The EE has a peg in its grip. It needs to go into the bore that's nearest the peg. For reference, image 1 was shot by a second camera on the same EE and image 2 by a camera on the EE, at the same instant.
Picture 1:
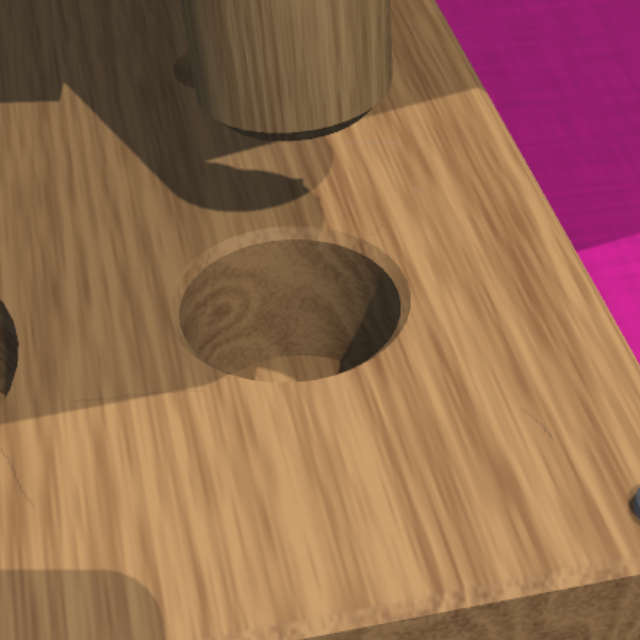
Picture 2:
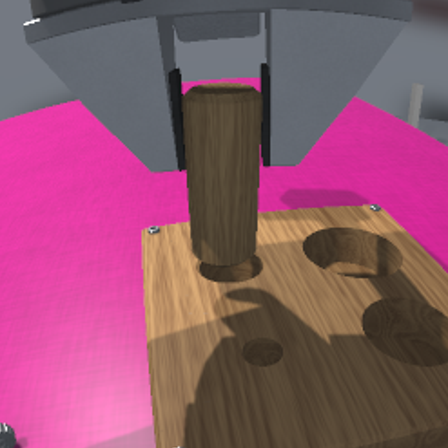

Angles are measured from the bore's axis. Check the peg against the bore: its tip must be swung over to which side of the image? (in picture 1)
Left

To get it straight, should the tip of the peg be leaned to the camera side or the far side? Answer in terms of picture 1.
Lean it 3.5° to the far side.

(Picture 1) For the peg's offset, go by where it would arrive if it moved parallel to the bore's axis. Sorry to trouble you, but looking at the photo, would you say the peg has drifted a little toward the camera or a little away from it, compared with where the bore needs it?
away

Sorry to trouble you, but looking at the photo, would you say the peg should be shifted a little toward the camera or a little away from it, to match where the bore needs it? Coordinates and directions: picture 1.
toward

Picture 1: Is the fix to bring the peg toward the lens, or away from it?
Toward the lens, 15 mm.

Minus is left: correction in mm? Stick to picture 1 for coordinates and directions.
-2 mm

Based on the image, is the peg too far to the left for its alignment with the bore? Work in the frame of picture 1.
No

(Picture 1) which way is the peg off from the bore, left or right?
right
